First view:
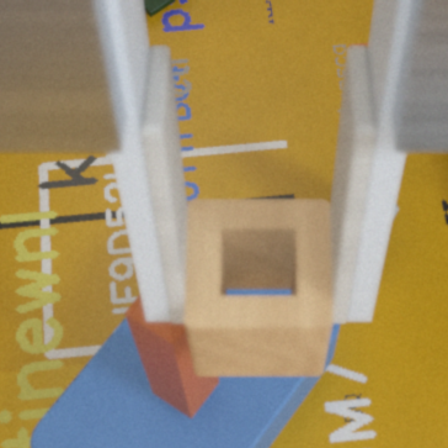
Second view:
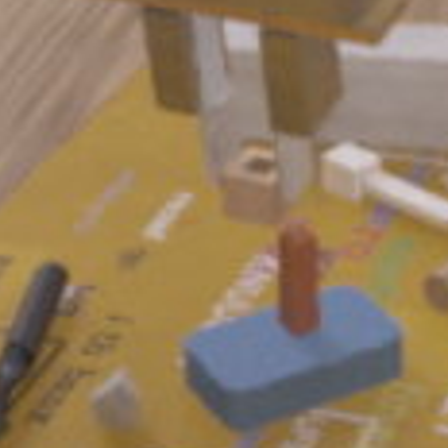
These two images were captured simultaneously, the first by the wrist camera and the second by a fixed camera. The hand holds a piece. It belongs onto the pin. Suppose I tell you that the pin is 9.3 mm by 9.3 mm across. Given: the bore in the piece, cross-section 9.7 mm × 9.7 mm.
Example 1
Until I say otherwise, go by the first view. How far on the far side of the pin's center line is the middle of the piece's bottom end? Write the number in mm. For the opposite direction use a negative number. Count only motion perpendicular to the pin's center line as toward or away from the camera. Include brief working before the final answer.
The first view: leading end at (258, 318), pin at (165, 301)
The second view: leading end at (262, 209), pin at (297, 230)
Let g be the gap along the axis, d the offset away from the first view's camera, and s the offset to the right in the first view
s ≈ 13.6 mm
In the first view it looks -5.4 mm out along the axis: 0.5 g + 0.86 d - 0.1 s = -5.4
In the second view it looks 6.9 mm out along the axis: 0.87 g - 0.47 d + 0.16 s = 6.9
Solving: g = 2.2 mm, d = -6.0 mm
Final answer: -6.0
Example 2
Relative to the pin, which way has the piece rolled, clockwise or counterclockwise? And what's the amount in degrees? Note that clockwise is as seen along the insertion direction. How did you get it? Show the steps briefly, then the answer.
Across its leading end, its midline runs from (195, 318) to (321, 318)
Matched to the pin, that would run from (207, 286) to (311, 351)
So it's rolled about 35° counterclockwise
Final answer: counterclockwise, 35°
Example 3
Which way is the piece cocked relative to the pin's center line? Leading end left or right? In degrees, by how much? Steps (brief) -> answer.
Leading end at (258, 318)
10 mm back along its center line: (258, 283)
If it were straight, that would be at (258, 283)
The difference has a component of 0.0 px left
At about 7.36 px/mm, that's 0.0 / 7.36 = 0.0 mm
Its top leans asin(0.0 / 10) = 0° that way
Final answer: 0°
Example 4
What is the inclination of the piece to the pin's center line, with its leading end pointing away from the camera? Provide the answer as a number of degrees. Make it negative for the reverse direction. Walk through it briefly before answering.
If it were straight, the piece would be seen about 28° from end-on
It's seen about 28° from end-on
Its top leans 28 - 28 = 0°
Final answer: 0
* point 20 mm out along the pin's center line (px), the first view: (146, 221)
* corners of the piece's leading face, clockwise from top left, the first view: (197, 263), (320, 263), (323, 377), (194, 377)
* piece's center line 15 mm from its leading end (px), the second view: (261, 165)
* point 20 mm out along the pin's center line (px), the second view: (296, 172)
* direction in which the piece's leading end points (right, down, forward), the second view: [-0.01, 0.94, 0.34]
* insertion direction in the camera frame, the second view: [-0.01, 0.94, 0.34]
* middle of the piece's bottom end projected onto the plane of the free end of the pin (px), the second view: (262, 215)
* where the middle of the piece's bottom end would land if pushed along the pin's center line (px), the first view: (258, 325)
